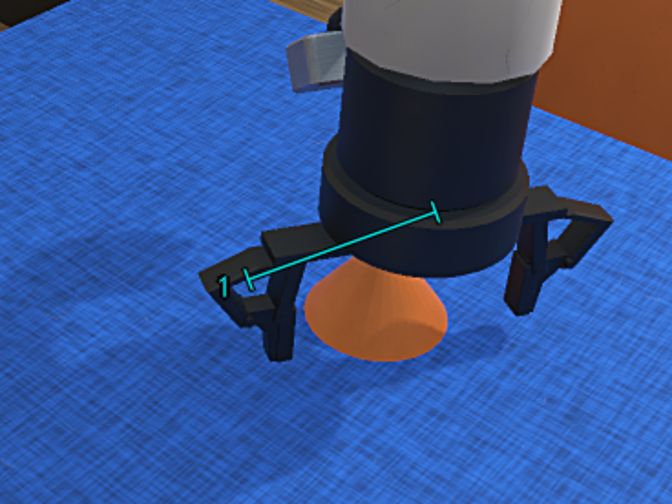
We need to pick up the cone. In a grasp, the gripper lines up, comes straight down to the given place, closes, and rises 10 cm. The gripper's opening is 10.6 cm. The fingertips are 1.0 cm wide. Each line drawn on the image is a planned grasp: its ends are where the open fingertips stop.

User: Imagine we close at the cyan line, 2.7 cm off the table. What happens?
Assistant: The fingers miss it, and close on air.
